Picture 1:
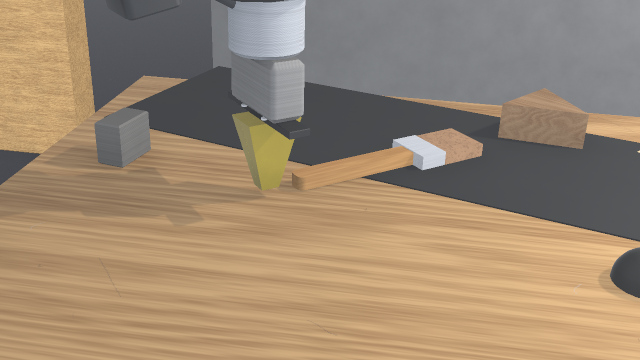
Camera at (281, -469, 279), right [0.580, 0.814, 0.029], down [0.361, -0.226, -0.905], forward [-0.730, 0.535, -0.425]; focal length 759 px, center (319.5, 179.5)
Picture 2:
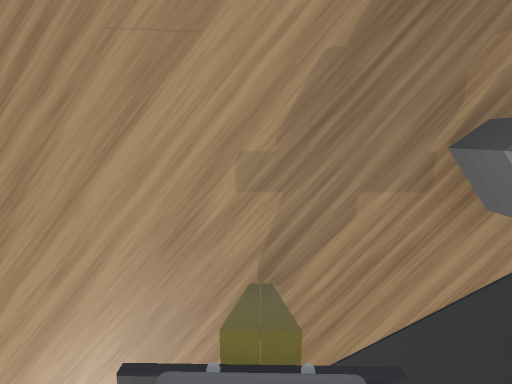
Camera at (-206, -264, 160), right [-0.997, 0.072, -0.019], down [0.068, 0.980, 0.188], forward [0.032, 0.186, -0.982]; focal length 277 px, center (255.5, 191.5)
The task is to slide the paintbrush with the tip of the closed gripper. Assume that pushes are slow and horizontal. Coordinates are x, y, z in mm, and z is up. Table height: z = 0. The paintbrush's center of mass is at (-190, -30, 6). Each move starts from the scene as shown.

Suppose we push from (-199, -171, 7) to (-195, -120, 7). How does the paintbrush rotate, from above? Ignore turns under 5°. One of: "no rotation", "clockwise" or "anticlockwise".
no rotation

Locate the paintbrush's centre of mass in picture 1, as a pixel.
(403, 155)

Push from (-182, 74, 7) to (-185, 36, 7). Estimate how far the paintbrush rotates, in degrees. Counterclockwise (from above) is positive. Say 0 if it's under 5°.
0

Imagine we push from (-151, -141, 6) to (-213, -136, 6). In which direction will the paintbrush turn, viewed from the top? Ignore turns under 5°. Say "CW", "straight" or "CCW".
CW

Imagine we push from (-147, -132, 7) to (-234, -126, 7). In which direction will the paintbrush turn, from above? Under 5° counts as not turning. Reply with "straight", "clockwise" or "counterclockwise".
clockwise

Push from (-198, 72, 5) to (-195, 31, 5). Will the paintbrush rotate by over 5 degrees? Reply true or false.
false
